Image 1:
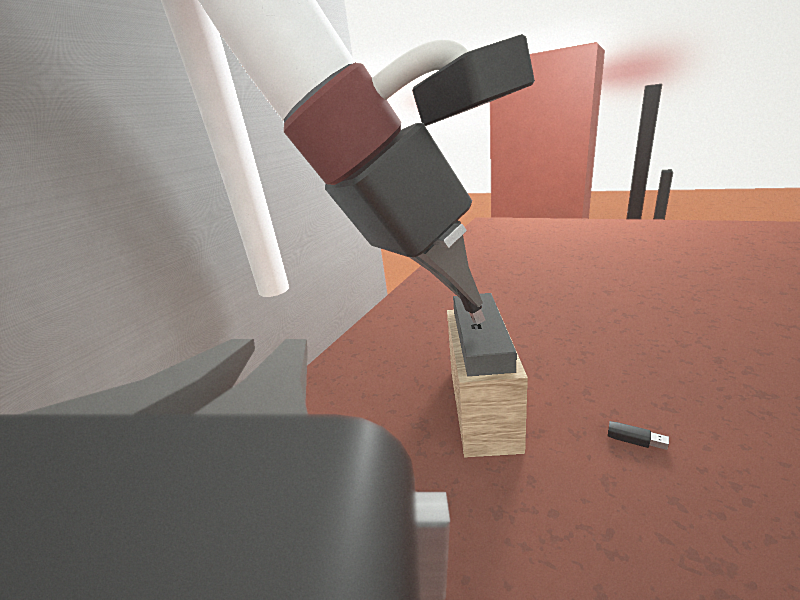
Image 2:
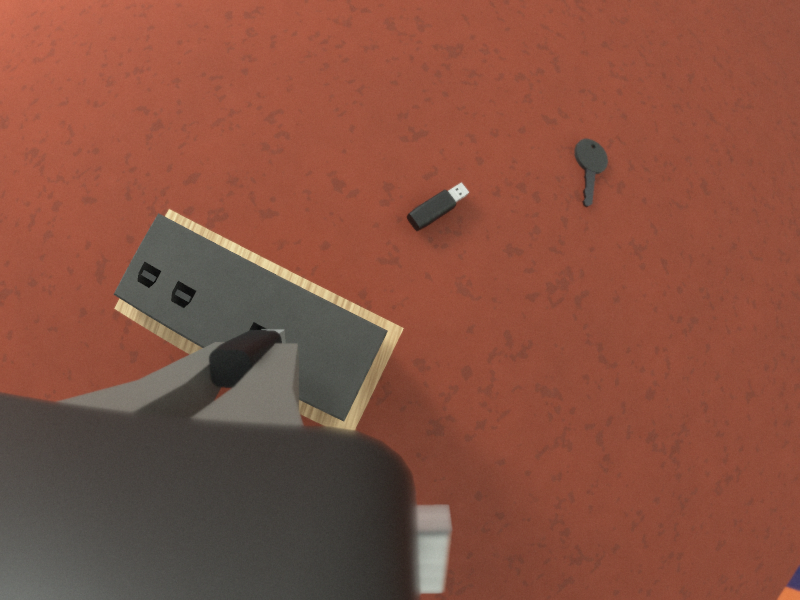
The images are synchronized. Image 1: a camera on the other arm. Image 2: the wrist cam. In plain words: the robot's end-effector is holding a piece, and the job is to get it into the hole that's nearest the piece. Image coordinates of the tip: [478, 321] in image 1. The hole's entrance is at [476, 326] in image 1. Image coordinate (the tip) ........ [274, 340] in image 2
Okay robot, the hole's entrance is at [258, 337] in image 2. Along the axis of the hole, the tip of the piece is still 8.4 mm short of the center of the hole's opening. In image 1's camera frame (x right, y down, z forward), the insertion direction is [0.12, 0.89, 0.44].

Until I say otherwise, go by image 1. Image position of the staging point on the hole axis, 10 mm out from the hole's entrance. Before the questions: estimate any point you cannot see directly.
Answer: [475, 315]
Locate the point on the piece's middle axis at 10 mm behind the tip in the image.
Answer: [474, 311]
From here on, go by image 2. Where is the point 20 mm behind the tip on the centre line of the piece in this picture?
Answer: [255, 352]
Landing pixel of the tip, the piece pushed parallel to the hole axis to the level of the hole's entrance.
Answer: [277, 342]
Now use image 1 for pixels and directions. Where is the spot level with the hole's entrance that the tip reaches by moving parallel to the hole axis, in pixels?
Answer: [479, 330]
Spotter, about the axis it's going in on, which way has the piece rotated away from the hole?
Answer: Counterclockwise
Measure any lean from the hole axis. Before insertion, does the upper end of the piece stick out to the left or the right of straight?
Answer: left
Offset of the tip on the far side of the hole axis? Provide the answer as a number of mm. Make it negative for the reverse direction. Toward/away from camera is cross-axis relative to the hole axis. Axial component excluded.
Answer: -6.4
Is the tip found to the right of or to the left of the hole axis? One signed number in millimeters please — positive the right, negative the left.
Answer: 2.3
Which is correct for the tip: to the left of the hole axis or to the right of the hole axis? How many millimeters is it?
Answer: right, 2.3 mm
